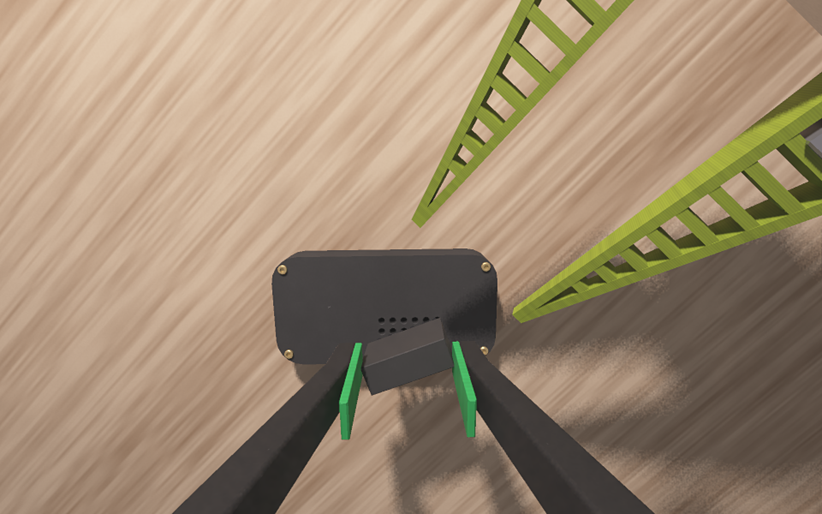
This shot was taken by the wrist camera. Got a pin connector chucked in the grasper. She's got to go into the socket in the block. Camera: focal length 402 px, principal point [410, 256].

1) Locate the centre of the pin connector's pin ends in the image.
[409, 335]

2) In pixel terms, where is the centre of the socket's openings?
[409, 325]

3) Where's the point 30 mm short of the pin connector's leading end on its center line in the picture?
[407, 364]

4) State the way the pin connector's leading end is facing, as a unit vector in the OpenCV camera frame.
[0.01, -0.15, 0.99]

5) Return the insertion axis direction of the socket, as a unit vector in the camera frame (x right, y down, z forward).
[-0.01, -0.20, 0.98]

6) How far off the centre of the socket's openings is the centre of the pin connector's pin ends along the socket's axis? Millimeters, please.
11.1 mm

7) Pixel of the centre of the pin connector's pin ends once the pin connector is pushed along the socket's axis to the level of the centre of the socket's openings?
[408, 326]

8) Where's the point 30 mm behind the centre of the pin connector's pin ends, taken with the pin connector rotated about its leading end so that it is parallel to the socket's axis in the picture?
[410, 368]

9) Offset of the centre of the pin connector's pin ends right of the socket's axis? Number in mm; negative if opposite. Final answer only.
-0.3

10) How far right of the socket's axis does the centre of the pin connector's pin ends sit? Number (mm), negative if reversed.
-0.3

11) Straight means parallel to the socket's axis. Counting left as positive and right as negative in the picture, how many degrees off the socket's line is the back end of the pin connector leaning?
2°

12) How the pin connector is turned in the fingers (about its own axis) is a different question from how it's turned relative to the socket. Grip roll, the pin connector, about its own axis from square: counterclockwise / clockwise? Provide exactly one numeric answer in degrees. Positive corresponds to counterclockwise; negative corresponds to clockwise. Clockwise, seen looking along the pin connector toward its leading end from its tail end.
20

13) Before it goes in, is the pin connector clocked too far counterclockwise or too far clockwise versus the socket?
counterclockwise

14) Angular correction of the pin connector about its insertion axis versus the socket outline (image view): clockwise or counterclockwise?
clockwise
